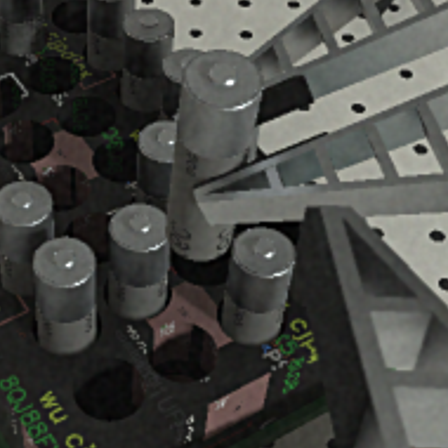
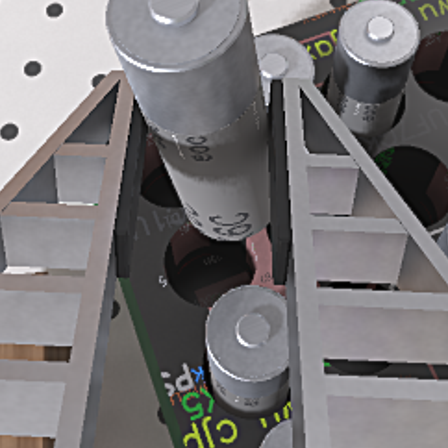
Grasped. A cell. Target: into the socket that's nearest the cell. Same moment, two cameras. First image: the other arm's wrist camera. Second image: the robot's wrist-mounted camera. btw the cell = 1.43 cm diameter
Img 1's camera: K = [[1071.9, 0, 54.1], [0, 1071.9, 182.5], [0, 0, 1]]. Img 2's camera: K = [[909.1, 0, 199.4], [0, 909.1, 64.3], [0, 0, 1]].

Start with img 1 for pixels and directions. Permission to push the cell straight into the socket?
Not yet. Swing the cell's top 6° further from the camera, pivoting on its leading end. Shift the cell 4.8 mm nearer to the camera. Then slide it straight in.
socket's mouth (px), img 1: [182, 351]
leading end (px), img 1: [198, 233]
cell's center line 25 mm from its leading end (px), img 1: [209, 163]
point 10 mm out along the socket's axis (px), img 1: [184, 328]
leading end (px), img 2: [231, 194]
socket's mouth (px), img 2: [210, 261]
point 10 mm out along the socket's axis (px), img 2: [208, 243]
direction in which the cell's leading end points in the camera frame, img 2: [0.14, 0.49, 0.86]
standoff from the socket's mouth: 39.0 mm
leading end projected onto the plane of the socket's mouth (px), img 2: [233, 273]
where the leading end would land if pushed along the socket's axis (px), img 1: [187, 335]
